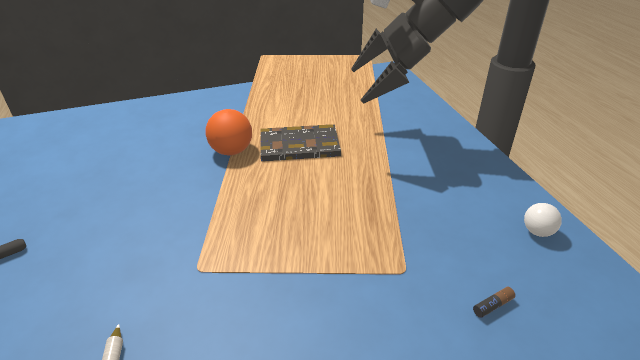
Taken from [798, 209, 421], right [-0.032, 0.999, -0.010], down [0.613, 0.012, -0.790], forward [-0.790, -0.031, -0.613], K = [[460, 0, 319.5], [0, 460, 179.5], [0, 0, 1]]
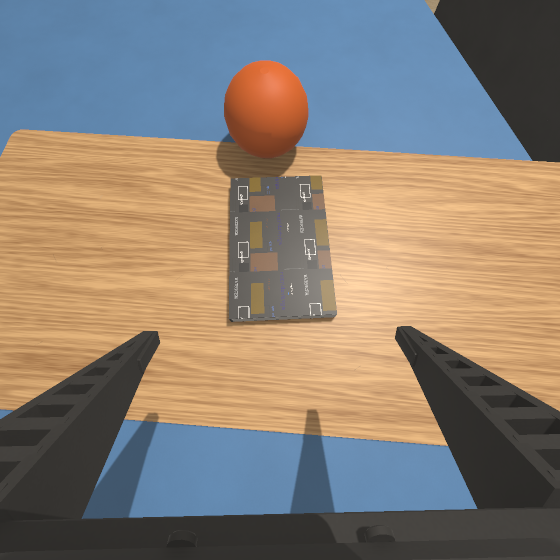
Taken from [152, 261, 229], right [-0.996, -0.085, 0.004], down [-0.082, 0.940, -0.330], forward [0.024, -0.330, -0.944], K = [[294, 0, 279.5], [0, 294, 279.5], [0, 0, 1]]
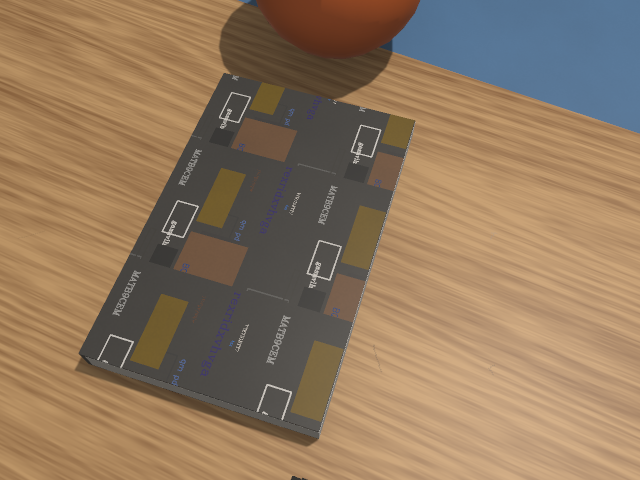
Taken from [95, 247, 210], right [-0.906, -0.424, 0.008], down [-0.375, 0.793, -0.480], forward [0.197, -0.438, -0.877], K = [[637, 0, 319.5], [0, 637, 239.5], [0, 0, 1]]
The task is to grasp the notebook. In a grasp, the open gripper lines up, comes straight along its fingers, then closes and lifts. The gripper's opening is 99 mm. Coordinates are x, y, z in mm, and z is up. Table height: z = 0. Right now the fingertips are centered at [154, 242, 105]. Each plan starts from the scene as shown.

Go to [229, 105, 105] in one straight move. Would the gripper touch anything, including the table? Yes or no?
No

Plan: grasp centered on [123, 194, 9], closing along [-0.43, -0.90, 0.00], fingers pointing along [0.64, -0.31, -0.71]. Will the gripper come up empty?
Yes.

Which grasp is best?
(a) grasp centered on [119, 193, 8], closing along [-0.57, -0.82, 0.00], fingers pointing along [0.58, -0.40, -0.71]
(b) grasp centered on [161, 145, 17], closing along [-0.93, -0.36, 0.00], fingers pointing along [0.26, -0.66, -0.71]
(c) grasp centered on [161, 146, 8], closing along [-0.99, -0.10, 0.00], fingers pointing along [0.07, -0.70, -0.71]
(c)

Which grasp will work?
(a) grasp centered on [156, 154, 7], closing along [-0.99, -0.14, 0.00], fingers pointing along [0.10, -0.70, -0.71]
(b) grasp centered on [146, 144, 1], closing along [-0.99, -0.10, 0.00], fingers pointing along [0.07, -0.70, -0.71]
(a)

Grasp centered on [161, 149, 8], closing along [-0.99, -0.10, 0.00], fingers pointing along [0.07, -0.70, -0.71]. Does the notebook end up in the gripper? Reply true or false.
true

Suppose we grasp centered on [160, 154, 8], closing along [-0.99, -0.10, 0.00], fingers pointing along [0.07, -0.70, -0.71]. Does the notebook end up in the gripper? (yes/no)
yes
